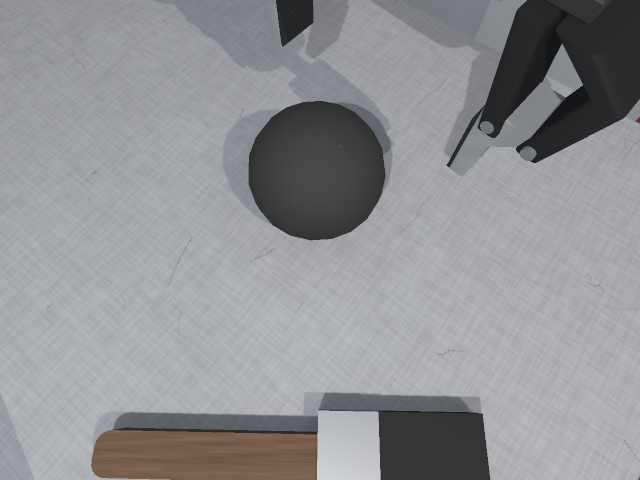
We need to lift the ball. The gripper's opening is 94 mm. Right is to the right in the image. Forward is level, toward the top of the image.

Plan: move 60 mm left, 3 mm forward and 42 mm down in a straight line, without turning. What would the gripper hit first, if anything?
The ball
